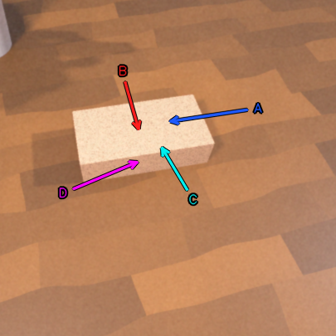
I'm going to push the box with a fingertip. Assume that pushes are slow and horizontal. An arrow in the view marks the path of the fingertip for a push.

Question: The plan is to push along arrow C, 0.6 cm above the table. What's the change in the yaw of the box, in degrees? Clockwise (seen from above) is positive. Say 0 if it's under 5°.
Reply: -19
